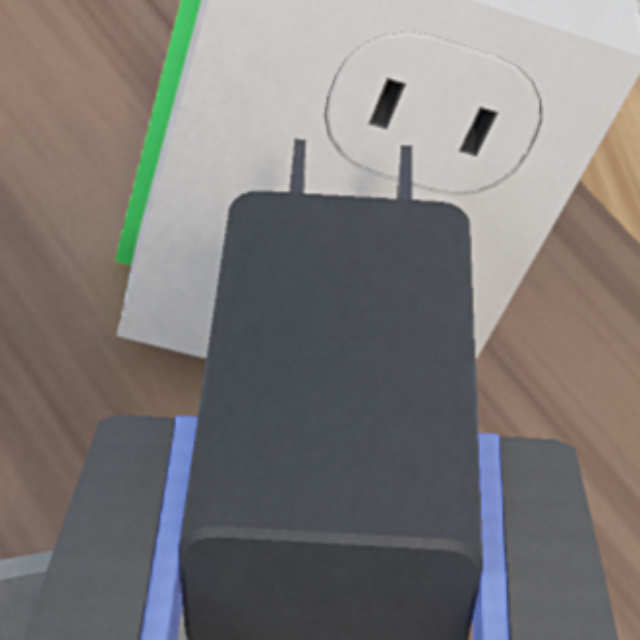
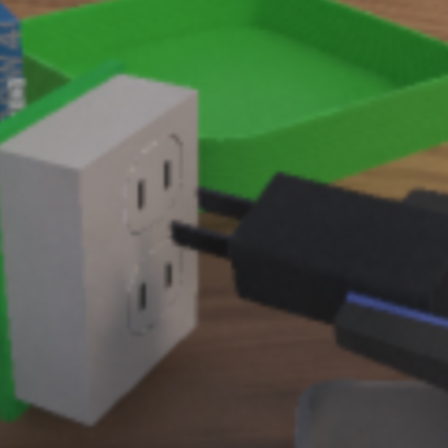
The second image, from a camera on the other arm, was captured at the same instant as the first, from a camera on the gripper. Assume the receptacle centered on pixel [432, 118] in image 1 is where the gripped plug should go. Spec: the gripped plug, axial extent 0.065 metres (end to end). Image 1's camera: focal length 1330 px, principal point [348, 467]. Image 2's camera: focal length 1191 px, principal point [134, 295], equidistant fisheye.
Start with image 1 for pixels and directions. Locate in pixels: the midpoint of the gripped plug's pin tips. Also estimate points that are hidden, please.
[352, 161]
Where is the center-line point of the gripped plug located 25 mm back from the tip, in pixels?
[344, 301]
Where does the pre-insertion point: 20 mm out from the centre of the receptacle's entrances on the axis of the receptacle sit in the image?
[433, 215]
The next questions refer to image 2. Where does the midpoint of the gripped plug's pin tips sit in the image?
[185, 214]
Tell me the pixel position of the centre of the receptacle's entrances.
[154, 184]
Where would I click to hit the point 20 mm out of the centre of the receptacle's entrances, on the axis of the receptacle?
[227, 203]
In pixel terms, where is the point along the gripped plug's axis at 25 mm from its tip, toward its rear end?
[282, 240]
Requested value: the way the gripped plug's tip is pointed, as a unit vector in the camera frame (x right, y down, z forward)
[-0.85, -0.26, 0.45]
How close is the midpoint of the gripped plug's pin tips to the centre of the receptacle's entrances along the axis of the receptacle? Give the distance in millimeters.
14.5 mm
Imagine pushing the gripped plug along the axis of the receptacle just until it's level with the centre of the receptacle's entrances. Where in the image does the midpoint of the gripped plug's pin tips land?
[131, 200]
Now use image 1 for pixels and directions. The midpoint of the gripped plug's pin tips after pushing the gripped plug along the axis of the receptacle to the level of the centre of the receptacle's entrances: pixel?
[356, 92]
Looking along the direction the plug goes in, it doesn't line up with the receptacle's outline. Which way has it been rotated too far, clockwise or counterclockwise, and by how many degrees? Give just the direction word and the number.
counterclockwise 16
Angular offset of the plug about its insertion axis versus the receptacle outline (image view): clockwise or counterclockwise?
counterclockwise
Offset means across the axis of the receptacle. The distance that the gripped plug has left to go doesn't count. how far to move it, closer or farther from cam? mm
farther, 3.7 mm
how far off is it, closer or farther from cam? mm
closer, 3.7 mm
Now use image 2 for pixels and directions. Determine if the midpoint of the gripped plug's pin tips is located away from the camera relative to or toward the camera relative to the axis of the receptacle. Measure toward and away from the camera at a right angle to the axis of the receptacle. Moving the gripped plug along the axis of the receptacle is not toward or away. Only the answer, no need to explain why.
toward
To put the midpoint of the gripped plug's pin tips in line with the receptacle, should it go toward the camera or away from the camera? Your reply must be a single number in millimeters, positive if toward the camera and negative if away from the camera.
-9.3
